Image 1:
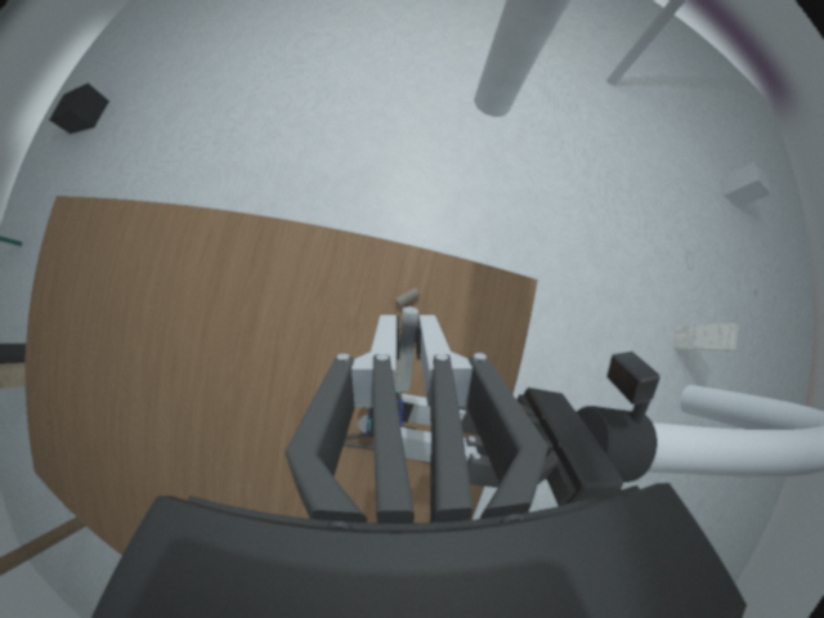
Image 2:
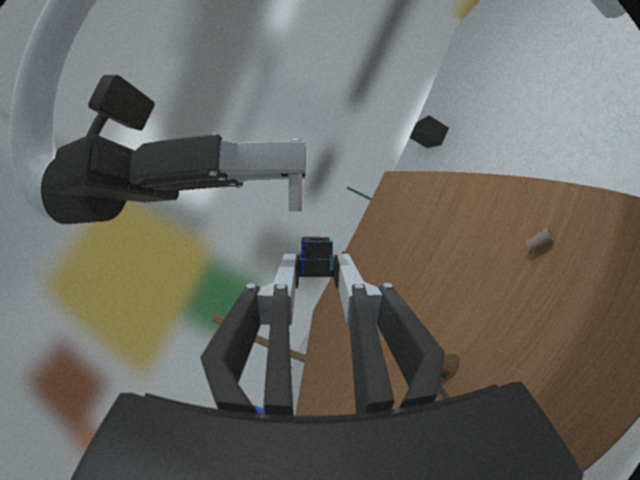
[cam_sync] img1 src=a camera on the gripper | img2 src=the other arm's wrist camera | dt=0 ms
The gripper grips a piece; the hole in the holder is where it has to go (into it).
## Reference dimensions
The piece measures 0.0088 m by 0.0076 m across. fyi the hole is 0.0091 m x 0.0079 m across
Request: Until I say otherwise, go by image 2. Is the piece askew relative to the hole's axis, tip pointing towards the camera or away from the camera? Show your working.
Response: If it were straight, the piece would be seen about 86° from end-on
It's seen about 89° from end-on
Its back end leans 89 - 86 = 3° away from the camera, so its tip points towards the camera
So: Towards

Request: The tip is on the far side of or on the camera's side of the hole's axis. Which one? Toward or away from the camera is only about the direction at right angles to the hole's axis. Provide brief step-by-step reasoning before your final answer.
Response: Image 2: tip at (295, 211), hole at (316, 239)
Image 1: tip at (402, 388), hole at (387, 398)
Let g be the gap along the axis, d the offset away from image 2's camera, and s the offset to the right in image 2
s ≈ -14.5 mm
In image 2 it looks 17.9 mm out along the axis: 0.98 g + 0.18 d + 0.01 s = 17.9
In image 1 it looks 7.6 mm across the axis (right is positive): -1.0 d - 0.07 s = 7.6
Solving: g = 19.6 mm, d = -6.6 mm
So: Camera's side
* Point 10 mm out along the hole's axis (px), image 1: (389, 386)
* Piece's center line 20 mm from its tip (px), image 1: (405, 357)
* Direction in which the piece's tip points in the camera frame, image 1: [-0.09, 0.93, 0.37]
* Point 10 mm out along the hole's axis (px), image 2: (316, 224)
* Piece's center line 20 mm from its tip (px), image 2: (295, 181)
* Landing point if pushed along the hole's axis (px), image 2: (295, 241)
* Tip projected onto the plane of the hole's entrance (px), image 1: (397, 414)

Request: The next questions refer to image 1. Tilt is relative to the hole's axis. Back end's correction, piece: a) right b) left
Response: a

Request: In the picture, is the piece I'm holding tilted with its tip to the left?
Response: No
